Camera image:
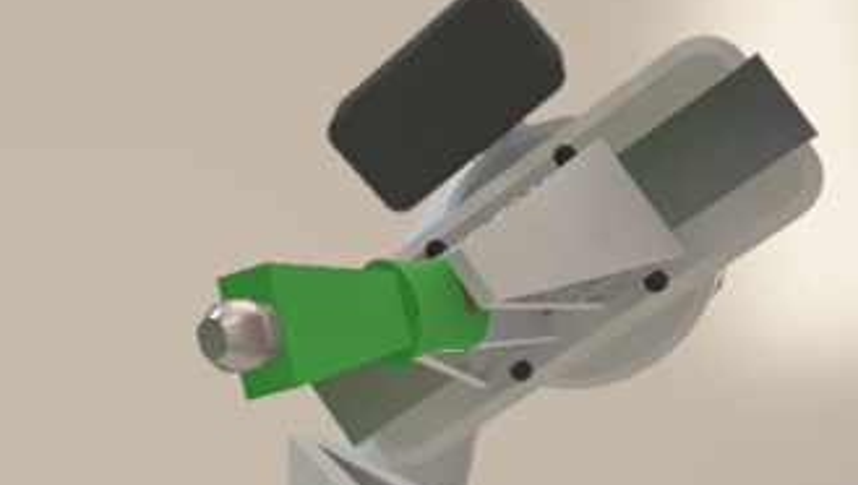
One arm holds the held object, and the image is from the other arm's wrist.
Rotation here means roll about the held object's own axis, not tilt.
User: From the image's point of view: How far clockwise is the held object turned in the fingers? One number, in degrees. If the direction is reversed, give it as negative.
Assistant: 21

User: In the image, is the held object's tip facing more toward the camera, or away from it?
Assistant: Toward

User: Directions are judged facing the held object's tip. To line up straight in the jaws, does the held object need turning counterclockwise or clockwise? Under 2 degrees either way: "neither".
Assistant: Counterclockwise

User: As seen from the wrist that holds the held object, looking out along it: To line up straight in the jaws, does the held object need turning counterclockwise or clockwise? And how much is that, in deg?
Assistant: Clockwise, 21 degrees

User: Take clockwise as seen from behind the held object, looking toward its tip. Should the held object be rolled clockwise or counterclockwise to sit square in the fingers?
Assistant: Clockwise
